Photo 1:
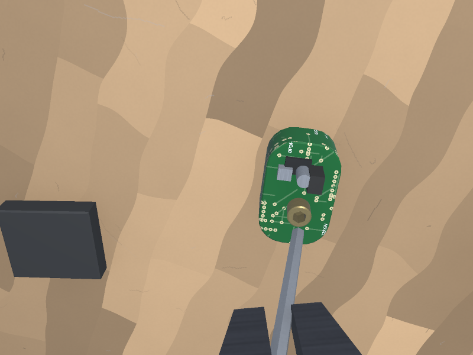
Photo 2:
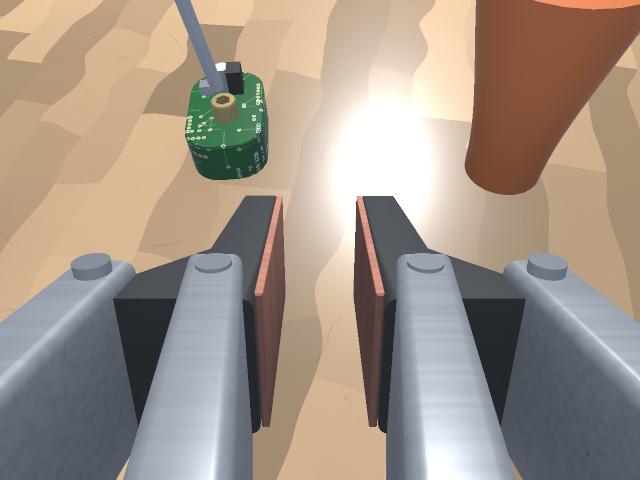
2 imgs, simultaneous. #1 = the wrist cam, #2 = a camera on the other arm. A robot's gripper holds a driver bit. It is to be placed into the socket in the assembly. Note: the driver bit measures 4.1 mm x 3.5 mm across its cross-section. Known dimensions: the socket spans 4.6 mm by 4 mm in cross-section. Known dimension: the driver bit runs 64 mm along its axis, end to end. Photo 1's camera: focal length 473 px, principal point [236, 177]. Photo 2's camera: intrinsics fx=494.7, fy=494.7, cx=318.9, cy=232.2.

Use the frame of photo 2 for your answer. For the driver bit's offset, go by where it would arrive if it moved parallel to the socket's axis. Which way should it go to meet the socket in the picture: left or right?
Right

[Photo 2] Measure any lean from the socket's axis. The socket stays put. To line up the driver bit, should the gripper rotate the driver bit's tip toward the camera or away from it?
Rotate the tip 4° away from the camera.

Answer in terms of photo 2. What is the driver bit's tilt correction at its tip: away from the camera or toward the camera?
The tip needs 4° away from the camera.

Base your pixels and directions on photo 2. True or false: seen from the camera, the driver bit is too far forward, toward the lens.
True

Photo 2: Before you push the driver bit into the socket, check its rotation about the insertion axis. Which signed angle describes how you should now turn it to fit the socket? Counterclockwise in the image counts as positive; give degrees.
-9°

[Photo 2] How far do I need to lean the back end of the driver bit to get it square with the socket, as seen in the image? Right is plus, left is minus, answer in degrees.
7°
